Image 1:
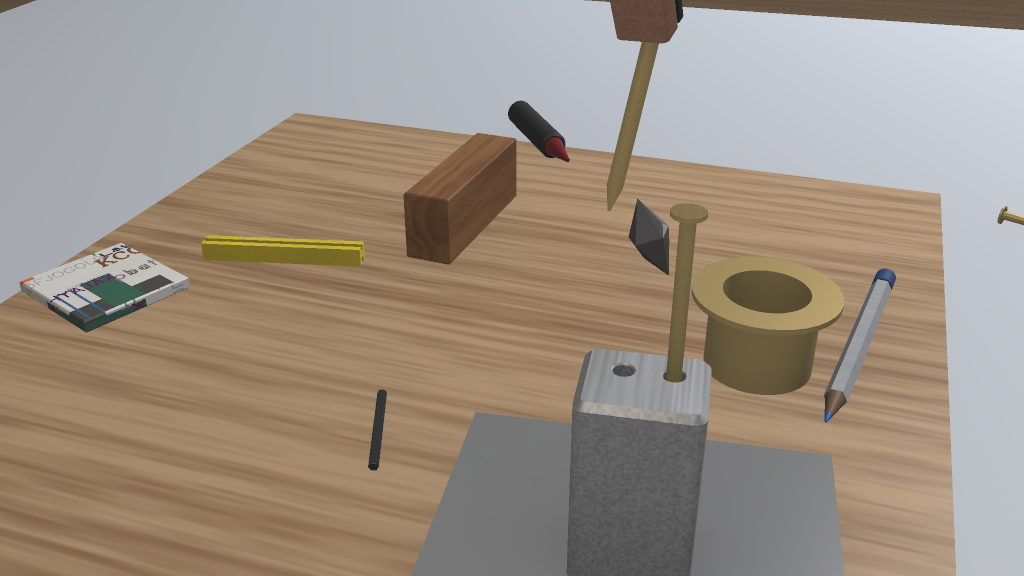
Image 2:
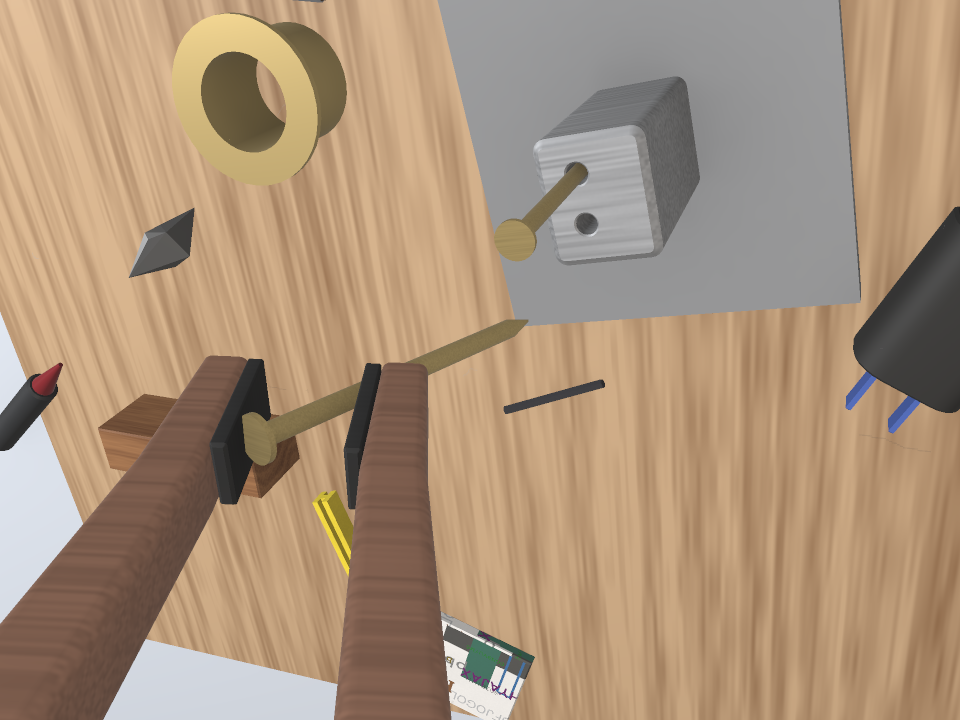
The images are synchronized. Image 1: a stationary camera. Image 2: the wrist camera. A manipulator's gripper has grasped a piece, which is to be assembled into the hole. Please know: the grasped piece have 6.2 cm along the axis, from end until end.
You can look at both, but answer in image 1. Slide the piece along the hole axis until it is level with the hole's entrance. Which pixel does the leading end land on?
(601, 361)

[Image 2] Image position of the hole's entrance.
(586, 224)

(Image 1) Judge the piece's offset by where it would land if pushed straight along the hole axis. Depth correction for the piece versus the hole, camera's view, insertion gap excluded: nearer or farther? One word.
nearer

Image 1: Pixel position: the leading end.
(608, 211)

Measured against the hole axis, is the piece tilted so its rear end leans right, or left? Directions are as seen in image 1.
Right

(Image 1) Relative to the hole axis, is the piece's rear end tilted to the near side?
No

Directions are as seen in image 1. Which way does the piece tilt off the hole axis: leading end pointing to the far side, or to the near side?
Near side

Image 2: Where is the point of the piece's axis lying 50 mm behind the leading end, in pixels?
(318, 411)

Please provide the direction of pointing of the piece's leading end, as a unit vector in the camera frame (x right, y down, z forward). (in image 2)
[0.66, -0.30, 0.68]

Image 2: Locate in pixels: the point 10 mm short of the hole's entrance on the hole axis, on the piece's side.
(574, 240)

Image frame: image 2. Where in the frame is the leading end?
(527, 320)

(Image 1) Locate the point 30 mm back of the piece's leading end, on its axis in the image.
(643, 68)

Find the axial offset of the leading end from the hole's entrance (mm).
38 mm

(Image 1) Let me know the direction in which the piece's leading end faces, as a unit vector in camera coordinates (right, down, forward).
[-0.22, 0.95, 0.21]

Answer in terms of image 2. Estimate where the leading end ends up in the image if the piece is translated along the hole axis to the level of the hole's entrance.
(581, 248)

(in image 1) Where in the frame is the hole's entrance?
(623, 369)

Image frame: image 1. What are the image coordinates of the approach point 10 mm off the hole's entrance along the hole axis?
(625, 331)
